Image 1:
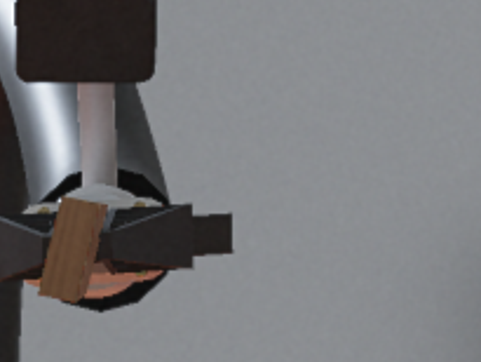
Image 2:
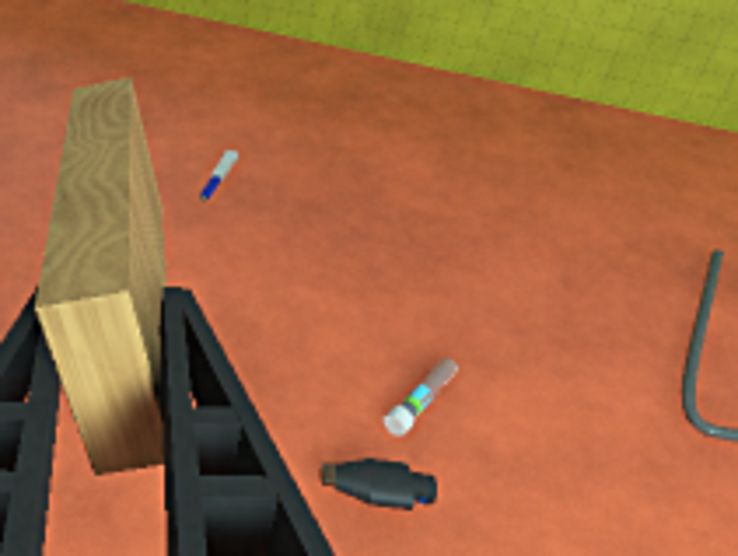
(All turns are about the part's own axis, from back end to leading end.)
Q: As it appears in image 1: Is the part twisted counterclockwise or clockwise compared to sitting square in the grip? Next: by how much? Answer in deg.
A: 15° clockwise

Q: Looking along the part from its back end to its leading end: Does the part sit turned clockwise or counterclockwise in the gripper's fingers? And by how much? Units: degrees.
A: 15° counterclockwise

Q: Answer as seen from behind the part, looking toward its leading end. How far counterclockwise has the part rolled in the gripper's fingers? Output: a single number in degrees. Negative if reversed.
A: 15

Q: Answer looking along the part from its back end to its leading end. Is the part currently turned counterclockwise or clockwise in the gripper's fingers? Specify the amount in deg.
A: 15° counterclockwise
